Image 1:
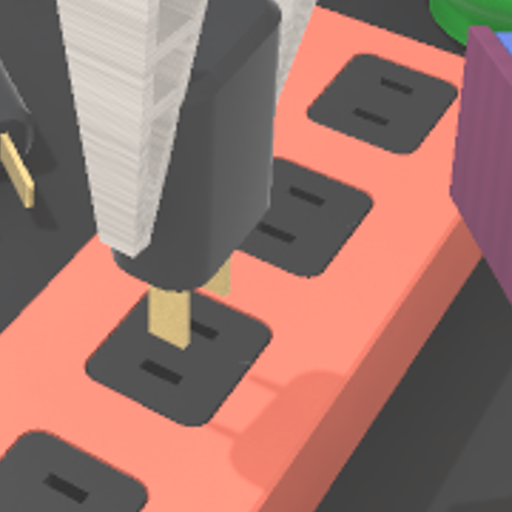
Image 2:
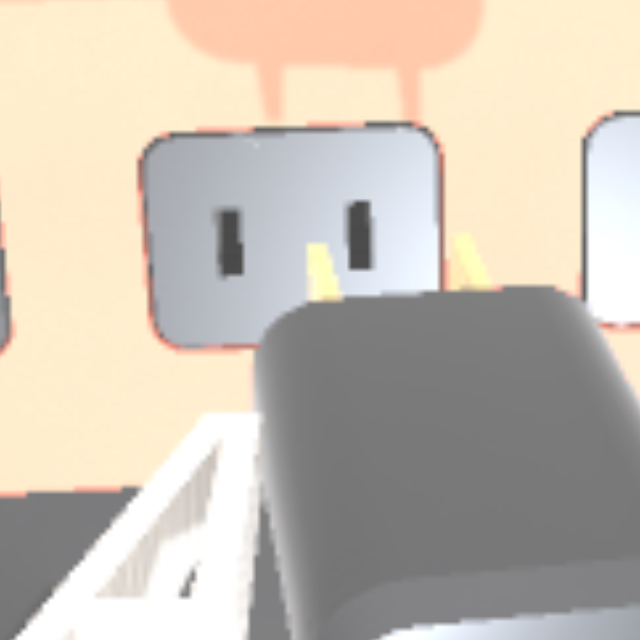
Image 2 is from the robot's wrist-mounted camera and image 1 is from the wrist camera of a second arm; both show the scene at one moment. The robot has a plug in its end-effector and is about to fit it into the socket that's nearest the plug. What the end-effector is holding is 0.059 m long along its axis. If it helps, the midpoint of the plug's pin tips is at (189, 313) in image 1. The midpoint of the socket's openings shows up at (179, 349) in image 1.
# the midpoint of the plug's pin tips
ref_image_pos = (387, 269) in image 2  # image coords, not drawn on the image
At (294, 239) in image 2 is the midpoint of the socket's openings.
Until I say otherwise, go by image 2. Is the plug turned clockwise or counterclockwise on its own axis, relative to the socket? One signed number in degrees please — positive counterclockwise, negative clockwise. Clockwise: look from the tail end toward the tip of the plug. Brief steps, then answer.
Across its tip, its midline runs from (307, 274) to (466, 264)
Matched to the socket, that would run from (307, 277) to (466, 261)
So it's rolled about 2° clockwise
Final answer: -2
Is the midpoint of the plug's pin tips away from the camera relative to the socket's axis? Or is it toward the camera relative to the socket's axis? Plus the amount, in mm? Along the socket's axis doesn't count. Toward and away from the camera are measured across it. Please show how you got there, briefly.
Image 2: tip at (387, 269), socket at (294, 239)
Image 1: tip at (189, 313), socket at (179, 349)
Let g be the gap along the axis, d the offset away from image 2's camera, and s the offset to the right in image 2
s ≈ 8.4 mm
In image 2 it looks 2.8 mm out along the axis: 0.42 g + 0.91 d - 0.05 s = 2.8
In image 1 it looks 5.8 mm out along the axis: 0.7 g + 0.28 d - 0.65 s = 5.8
Solving: g = 18.0 mm, d = -4.8 mm
Final answer: Toward, 4.8 mm
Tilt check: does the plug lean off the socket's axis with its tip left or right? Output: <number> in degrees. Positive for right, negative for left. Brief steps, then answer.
Tip at (387, 269)
50 mm back along its center line: (509, 611)
If it were straight, that would be at (428, 605)
The difference has a component of 81.2 px right
At about 15.5 px/mm, that's 81.2 / 15.5 = 5.2 mm
Its tail end leans asin(5.2 / 50) = 6° that way, so its tip points left
Final answer: -6
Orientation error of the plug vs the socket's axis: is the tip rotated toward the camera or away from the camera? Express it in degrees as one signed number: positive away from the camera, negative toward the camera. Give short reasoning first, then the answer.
If it were straight, the plug would be seen about 26° from end-on
It's seen about 28° from end-on
Its tail end leans 28 - 26 = 2° away from the camera, so its tip points toward the camera
Final answer: -2
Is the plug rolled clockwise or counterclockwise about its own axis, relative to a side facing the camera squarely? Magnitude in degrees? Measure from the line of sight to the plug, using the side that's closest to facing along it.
Clockwise, 18 degrees
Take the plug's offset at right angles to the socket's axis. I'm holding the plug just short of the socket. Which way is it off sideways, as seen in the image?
Right.
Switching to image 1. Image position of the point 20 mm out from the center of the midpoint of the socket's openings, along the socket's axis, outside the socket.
(189, 262)
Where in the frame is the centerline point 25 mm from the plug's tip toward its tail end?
(192, 202)
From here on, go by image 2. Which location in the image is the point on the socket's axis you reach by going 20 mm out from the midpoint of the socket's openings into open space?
(296, 334)
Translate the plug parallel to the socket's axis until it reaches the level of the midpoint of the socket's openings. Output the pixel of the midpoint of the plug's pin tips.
(378, 189)
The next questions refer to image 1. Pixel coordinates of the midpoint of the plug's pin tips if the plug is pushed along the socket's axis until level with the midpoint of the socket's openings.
(181, 391)
